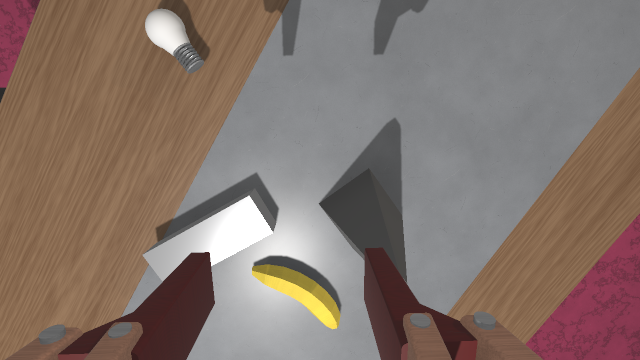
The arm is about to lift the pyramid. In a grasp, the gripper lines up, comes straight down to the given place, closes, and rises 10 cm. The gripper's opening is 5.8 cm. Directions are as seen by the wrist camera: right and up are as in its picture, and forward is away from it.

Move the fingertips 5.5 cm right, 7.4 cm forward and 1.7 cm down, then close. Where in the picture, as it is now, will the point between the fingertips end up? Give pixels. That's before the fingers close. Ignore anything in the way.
[388, 265]

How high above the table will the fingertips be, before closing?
10.6 cm

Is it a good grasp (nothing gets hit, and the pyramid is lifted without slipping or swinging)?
Yes.
